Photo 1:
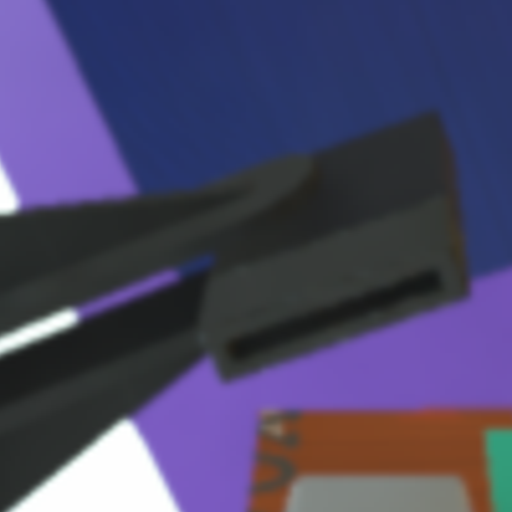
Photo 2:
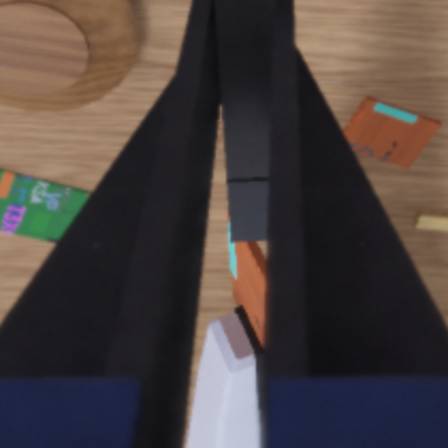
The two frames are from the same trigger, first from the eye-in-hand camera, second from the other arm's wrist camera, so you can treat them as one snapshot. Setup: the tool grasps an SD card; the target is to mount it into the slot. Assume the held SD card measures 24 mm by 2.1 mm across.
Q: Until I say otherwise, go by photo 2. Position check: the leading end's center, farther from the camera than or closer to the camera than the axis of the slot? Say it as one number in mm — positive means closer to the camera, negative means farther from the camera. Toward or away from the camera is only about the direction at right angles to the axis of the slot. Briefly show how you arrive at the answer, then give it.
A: Photo 2: leading end at (254, 247), slot at (250, 171)
Photo 1: leading end at (389, 417), slot at (334, 315)
Let g be the gap along the axis, d the offset away from photo 2's camera, and s the offset to the right in photo 2
s ≈ 0.1 mm
In photo 2 it looks 14.5 mm out along the axis: 0.67 g - 0.74 d = 14.5
In photo 1 it looks 5.6 mm across the axis (right is positive): 0.91 d - 0.41 s = 5.6
Solving: g = 28.5 mm, d = 6.2 mm
Answer: -6.2
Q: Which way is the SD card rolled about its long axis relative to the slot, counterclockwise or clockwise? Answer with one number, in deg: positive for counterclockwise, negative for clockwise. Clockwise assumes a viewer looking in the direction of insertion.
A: -21
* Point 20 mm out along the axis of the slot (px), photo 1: (329, 400)
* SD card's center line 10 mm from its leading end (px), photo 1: (390, 470)
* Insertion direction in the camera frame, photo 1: [-0.04, -0.30, 0.95]
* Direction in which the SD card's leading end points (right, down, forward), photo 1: [-0.04, -0.30, 0.95]
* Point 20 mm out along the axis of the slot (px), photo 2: (253, 247)
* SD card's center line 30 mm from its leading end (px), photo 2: (257, 333)
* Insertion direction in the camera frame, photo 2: [0.01, -0.78, -0.62]
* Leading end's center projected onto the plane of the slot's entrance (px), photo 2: (250, 144)
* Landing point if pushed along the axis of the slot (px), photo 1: (388, 295)
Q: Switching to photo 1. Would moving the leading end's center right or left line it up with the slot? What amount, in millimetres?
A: Left, 5.7 mm
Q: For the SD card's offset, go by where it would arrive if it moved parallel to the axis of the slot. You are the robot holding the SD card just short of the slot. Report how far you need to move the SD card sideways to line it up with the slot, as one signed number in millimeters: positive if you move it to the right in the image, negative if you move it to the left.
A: -5.7 mm
